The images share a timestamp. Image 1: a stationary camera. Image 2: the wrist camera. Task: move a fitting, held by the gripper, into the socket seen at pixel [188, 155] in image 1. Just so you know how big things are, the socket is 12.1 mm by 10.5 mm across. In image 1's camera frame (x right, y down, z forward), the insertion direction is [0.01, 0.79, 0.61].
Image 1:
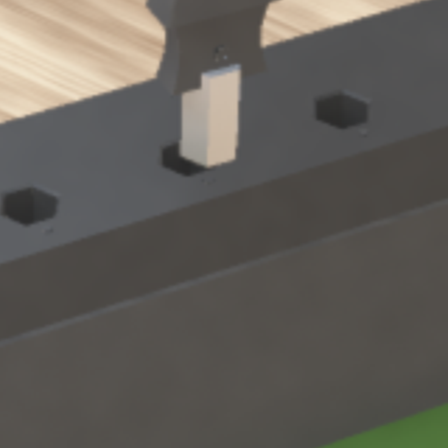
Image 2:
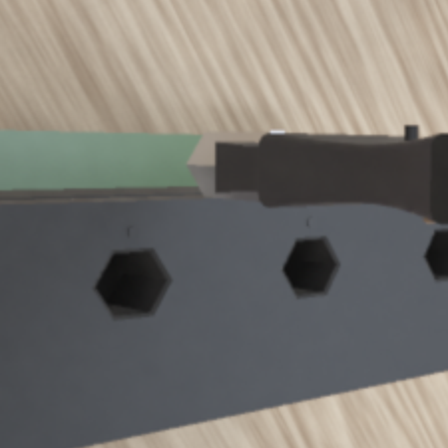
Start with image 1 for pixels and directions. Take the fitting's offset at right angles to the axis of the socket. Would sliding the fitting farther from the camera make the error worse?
No
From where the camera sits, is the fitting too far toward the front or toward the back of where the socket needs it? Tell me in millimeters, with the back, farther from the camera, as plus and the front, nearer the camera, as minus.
-20 mm
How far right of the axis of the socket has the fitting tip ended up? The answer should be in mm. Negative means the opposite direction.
4
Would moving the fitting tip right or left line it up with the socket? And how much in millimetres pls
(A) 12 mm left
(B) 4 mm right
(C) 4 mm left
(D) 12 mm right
C
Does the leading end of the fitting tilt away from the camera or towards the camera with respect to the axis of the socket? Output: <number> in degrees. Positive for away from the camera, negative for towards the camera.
-2.0
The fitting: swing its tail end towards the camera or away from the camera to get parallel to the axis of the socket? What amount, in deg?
2.0° towards
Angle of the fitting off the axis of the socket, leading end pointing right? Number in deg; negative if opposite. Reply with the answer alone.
-1.0
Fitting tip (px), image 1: [208, 149]
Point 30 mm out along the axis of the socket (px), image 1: [190, 32]
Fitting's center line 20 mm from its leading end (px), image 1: [212, 61]
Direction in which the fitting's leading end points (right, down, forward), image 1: [0.00, 0.81, 0.59]
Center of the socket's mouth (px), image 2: [133, 283]
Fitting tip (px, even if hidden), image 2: [220, 164]
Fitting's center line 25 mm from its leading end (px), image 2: [306, 168]
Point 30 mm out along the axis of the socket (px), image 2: [227, 299]
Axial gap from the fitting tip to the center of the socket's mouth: 18 mm
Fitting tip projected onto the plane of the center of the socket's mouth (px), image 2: [166, 164]
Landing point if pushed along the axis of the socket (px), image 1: [207, 222]
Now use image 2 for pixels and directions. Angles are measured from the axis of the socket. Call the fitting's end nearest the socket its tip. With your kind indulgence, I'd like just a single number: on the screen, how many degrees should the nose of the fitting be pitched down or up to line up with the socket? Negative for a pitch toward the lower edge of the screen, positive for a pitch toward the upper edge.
-1.6°
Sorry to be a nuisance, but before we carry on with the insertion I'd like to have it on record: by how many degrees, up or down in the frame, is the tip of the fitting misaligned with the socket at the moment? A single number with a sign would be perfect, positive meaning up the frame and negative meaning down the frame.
+1.6°
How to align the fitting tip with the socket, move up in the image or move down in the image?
Down
